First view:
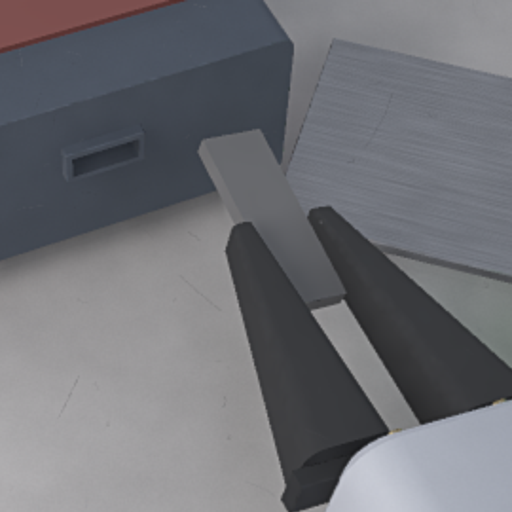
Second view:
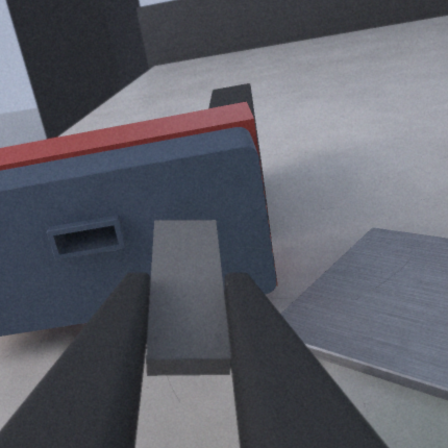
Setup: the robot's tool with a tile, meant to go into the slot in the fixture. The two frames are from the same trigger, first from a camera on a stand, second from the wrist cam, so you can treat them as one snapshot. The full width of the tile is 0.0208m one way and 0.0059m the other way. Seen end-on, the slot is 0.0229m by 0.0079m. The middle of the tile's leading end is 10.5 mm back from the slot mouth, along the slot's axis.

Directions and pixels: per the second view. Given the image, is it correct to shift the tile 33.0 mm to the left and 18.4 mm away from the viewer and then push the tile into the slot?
No. Swing the tile's back end 3° to the left and 8° toward the viewer, pivoting on its tip. Roll it 11° anticlockwise, as seen from its back end. Then make that move, and slide it straight in.
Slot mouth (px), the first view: (106, 157)
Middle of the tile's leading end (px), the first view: (228, 139)
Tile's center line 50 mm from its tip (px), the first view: (294, 267)
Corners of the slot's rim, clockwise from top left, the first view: (72, 159), (139, 138), (139, 156), (73, 177)
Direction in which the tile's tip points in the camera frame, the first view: [-0.40, -0.85, 0.33]
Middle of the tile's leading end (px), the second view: (185, 227)
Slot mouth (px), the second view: (86, 240)
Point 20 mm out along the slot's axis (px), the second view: (75, 265)
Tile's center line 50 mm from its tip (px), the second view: (187, 327)
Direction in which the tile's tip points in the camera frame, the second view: [-0.02, -0.54, 0.84]
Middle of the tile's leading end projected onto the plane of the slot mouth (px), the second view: (185, 215)
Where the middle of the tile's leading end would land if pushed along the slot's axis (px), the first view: (214, 117)

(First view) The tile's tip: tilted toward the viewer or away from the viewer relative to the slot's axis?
Toward

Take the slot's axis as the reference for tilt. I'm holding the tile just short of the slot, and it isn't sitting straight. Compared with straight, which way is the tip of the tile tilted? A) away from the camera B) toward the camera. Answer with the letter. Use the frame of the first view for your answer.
B
